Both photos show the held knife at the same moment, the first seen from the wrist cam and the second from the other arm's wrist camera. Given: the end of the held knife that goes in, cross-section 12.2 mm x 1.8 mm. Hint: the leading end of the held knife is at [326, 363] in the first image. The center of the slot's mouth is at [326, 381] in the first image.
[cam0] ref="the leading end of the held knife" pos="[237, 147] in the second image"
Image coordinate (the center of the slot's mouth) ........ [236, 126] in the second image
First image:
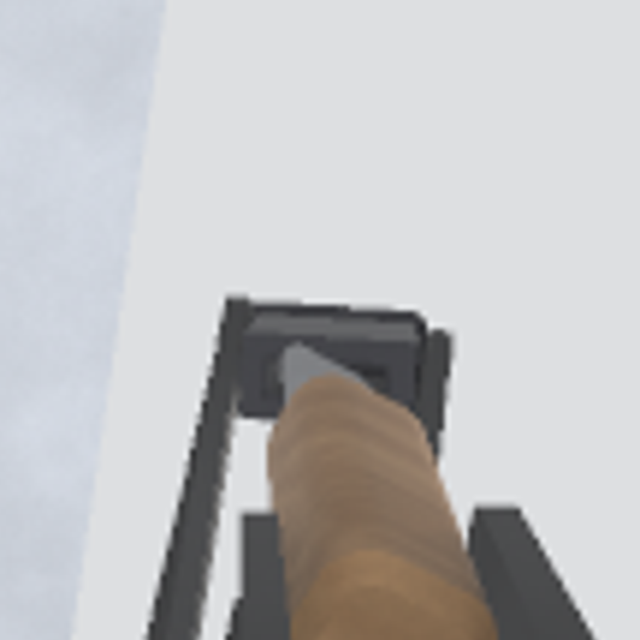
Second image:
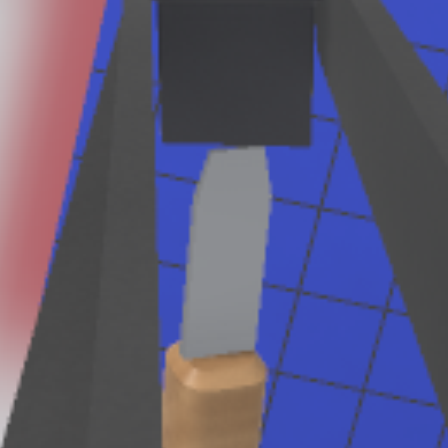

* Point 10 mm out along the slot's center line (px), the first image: [323, 392]
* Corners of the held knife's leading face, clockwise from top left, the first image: [297, 343], [360, 376], [356, 383], [293, 349]
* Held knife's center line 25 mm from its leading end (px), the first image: [339, 418]
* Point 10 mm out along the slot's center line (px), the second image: [236, 185]
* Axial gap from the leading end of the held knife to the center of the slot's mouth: 5.3 mm
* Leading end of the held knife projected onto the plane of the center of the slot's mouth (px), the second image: [237, 116]
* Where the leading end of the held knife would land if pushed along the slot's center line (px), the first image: [328, 357]

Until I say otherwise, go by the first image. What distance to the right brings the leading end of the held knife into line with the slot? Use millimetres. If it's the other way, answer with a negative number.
-0.1

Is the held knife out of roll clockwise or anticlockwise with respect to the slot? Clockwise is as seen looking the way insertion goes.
Clockwise

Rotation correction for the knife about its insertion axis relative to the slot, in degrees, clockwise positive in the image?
-25

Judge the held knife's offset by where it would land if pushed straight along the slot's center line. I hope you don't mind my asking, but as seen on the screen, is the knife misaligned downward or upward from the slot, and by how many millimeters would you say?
Upward, 2.8 mm

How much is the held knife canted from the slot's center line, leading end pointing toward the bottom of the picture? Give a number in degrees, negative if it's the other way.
-6

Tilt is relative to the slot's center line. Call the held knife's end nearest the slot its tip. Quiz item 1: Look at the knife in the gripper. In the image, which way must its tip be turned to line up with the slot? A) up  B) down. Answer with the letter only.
B

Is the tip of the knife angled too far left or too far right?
Too far left

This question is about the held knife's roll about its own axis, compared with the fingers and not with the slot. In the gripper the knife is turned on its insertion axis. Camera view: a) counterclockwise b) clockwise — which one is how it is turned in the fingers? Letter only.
b

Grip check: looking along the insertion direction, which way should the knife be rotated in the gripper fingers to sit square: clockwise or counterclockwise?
Counterclockwise

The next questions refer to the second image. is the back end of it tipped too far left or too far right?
left

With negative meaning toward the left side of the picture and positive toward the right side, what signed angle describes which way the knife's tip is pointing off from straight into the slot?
+6°
